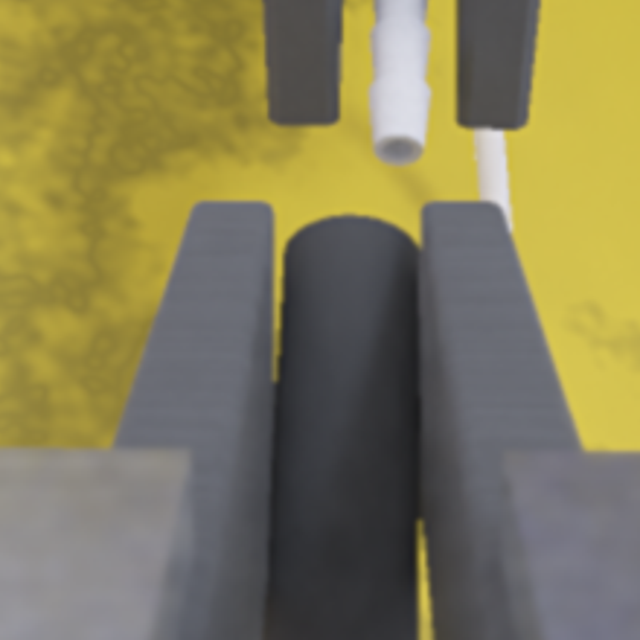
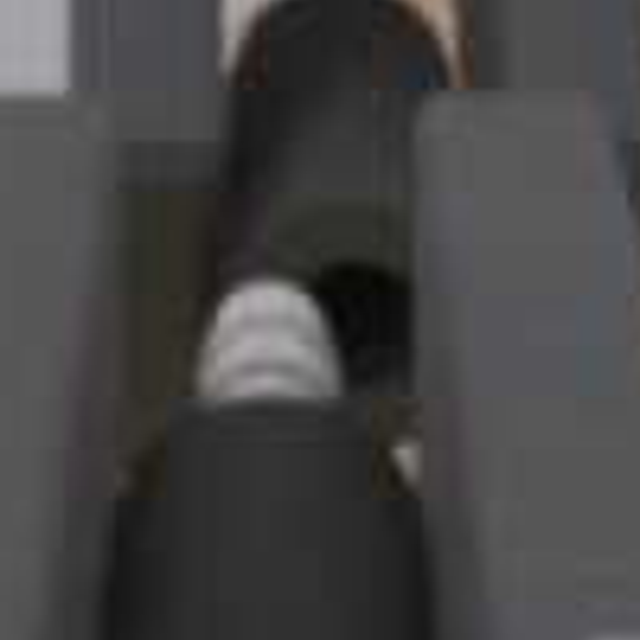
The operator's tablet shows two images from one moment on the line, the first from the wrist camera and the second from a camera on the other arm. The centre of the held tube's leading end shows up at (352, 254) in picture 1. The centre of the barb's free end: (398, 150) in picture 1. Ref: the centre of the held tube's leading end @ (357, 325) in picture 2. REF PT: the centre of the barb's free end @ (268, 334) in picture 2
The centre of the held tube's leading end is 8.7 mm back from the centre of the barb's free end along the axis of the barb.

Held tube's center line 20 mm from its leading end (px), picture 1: (345, 483)
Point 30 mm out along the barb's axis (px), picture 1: (393, 490)
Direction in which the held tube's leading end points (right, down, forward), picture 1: [0.04, -0.77, 0.63]
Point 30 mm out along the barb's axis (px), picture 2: (268, 148)
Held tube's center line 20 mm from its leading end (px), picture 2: (348, 194)
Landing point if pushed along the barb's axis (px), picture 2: (361, 387)
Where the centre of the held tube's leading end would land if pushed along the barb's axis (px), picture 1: (354, 165)

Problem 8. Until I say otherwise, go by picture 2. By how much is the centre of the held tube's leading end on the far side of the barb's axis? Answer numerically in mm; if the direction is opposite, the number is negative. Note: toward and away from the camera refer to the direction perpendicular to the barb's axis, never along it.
2.1

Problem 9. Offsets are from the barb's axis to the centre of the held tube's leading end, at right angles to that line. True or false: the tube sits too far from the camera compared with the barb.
True

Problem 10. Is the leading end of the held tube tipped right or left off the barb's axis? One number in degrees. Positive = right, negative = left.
0.0

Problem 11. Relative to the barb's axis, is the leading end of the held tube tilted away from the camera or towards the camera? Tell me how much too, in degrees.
0.9 degrees away

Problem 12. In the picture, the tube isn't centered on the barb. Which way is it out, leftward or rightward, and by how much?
Rightward, 3.3 mm
